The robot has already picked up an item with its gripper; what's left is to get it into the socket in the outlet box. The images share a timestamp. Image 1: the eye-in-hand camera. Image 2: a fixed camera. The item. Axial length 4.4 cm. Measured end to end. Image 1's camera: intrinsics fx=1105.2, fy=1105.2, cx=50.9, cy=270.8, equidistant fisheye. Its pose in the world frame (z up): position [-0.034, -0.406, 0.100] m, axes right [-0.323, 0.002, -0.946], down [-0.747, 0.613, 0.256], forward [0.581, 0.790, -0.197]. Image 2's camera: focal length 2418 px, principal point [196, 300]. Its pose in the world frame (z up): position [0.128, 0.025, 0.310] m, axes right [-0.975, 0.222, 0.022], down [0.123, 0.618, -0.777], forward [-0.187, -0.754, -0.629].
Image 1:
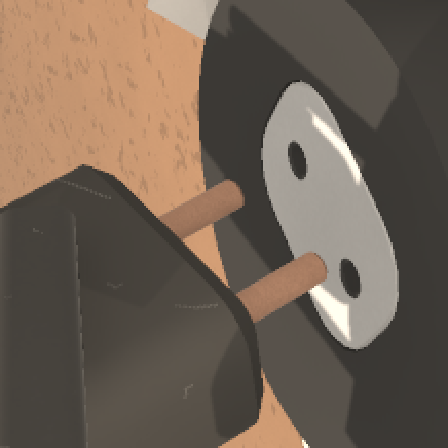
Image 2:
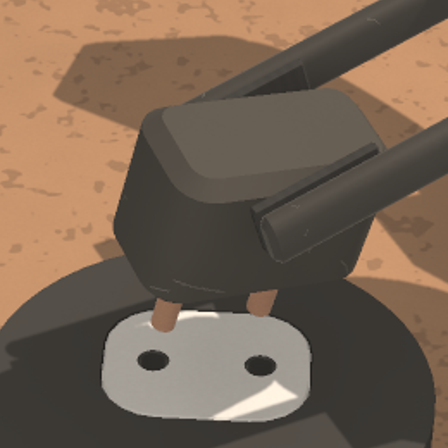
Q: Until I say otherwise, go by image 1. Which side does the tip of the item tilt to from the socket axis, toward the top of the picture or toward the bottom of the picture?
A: up

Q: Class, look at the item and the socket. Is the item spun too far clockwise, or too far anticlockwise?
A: anticlockwise

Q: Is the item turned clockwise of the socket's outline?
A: No.

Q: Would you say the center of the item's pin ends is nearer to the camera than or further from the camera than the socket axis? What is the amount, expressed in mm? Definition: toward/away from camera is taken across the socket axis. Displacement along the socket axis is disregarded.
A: nearer, 2.5 mm
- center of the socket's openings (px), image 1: [323, 218]
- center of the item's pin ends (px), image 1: [276, 226]
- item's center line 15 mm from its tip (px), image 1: [185, 278]
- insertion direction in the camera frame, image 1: [0.95, -0.26, 0.20]
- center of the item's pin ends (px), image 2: [210, 317]
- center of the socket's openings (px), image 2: [206, 363]
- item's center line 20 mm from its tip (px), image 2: [238, 236]
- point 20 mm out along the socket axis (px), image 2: [209, 274]
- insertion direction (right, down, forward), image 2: [-0.02, 0.78, 0.63]
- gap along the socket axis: 8.3 mm
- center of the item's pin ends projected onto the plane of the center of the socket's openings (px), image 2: [209, 353]
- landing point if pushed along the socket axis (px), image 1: [329, 211]

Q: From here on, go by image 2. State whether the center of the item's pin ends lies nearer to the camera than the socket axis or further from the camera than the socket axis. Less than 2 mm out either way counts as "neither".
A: further

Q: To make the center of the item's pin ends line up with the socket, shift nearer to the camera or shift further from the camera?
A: nearer
